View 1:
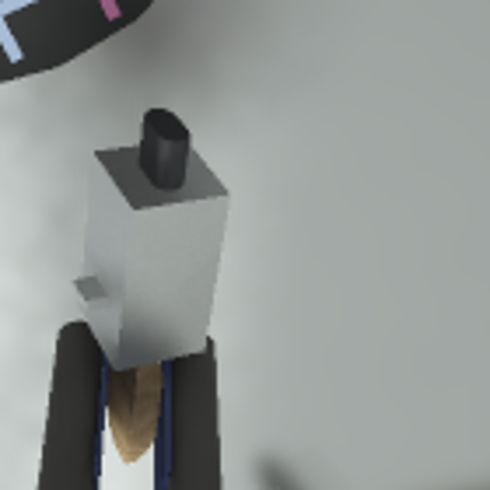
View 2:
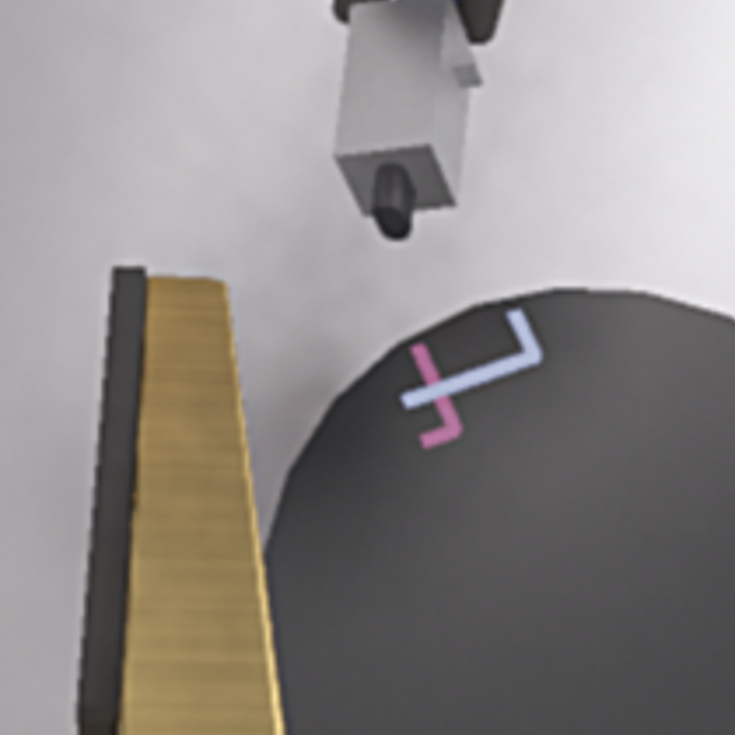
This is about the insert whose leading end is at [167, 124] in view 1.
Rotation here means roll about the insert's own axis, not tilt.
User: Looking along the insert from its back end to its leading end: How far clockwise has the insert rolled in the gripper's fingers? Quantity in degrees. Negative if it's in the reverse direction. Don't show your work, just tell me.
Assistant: +25
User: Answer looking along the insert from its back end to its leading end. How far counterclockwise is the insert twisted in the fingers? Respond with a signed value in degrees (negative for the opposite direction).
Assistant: -25
